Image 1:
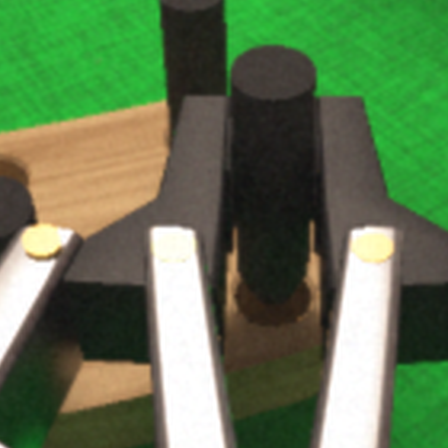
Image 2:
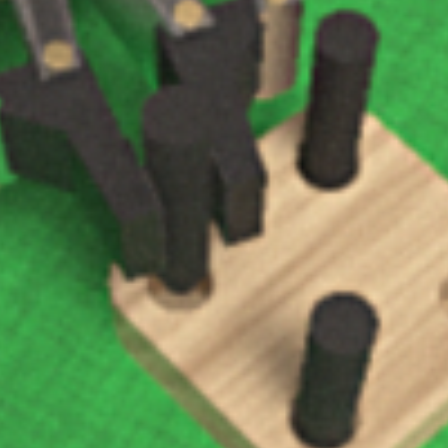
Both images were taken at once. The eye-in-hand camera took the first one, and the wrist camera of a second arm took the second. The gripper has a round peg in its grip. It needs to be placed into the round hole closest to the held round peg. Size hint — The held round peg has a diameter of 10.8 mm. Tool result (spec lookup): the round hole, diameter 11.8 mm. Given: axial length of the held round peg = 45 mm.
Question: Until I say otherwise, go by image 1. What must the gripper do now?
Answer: It's lined up and straight, so slide it straight in.
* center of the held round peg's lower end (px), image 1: (273, 289)
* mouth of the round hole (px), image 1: (272, 293)
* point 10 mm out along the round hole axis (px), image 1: (272, 253)
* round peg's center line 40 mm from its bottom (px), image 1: (273, 102)
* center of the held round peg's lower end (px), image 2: (180, 281)
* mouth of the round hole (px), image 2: (179, 279)
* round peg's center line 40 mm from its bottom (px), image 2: (177, 138)
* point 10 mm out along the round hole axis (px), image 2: (179, 248)
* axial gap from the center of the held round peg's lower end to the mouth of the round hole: 0 mm
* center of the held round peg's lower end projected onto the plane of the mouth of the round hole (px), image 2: (180, 281)
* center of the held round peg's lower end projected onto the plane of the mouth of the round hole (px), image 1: (273, 290)
